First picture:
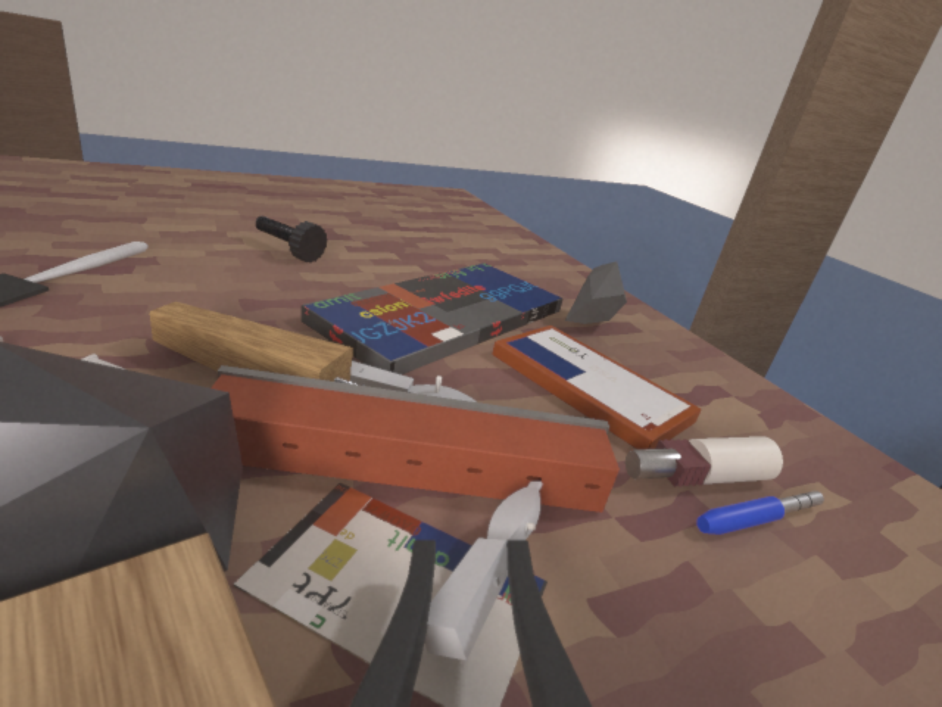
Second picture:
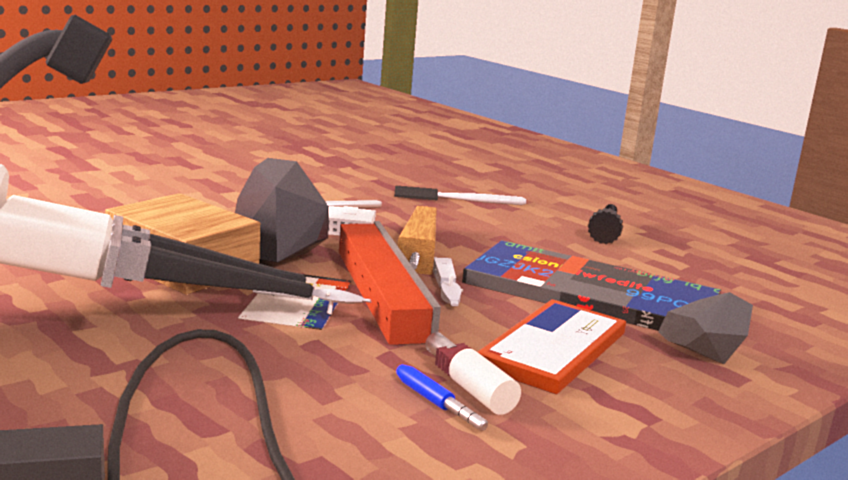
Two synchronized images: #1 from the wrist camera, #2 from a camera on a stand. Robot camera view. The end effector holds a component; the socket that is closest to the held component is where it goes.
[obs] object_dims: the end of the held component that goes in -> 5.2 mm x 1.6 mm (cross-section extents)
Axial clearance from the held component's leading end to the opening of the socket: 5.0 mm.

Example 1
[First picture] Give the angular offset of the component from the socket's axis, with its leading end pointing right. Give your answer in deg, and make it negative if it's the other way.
25
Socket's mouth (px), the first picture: (534, 478)

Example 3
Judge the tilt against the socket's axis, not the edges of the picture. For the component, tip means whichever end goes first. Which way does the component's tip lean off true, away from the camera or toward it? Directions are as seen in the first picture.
Away

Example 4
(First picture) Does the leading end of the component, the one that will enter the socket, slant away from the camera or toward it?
away

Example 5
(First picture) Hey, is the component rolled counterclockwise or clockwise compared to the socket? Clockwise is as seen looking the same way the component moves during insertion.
Counterclockwise

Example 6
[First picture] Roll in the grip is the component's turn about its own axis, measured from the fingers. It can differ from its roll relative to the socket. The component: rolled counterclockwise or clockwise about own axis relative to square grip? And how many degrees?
Can't tell exactly from this view: probably between 2 degrees counterclockwise and 31 degrees counterclockwise. I'd look again from closer, or from another side.
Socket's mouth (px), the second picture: (378, 304)
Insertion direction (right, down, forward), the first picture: [0.00, -0.48, 0.88]
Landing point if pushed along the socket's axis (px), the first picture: (534, 474)
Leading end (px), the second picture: (370, 301)
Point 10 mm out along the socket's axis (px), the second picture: (362, 304)
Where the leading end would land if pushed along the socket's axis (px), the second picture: (378, 300)
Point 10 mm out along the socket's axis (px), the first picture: (536, 497)

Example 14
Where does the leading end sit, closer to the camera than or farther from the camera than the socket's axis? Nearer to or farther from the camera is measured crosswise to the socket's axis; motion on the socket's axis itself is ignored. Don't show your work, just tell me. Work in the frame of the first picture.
Closer

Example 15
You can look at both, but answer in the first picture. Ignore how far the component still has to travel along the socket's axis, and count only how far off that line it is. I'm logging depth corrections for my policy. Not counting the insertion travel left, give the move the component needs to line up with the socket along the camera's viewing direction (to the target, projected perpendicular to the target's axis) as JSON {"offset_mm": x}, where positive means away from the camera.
{"offset_mm": 2.1}
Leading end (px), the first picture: (536, 483)
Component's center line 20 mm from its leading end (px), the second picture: (340, 296)
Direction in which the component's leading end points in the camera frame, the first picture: [0.44, -0.37, 0.82]
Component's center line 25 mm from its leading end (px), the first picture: (511, 524)
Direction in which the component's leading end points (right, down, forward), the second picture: [0.98, 0.13, -0.15]

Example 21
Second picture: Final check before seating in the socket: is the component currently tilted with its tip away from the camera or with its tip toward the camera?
It is tilted with its tip 25° toward the camera.

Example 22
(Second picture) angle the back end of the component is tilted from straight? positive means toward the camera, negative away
-25°

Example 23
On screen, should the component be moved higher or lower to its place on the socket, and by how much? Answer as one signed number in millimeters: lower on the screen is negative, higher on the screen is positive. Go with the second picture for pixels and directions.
-2.1 mm

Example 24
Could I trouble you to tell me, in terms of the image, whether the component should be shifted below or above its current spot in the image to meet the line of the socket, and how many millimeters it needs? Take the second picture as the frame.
Below, 2.1 mm
